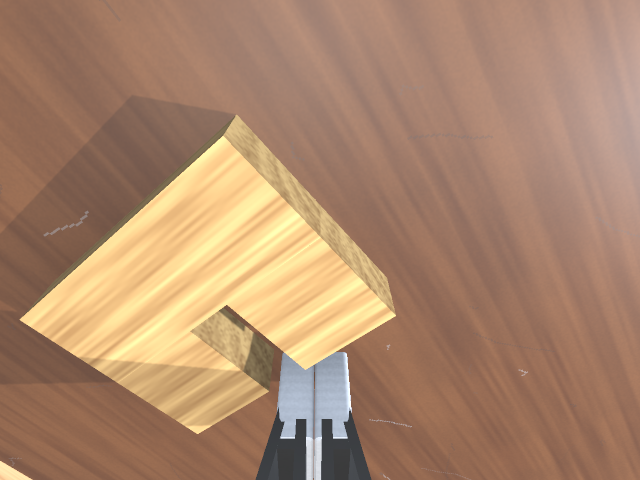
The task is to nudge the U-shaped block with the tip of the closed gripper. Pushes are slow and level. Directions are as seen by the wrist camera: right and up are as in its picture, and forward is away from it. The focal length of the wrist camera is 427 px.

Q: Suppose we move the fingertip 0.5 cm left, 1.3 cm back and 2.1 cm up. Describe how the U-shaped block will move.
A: It slides, and turns counterclockwise by about 15° (seen from above).

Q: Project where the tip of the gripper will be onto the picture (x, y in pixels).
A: [296, 311]

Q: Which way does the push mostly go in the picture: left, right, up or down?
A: up

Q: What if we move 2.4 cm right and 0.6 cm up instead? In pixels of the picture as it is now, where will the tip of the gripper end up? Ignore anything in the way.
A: [393, 355]

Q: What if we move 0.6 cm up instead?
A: [314, 353]
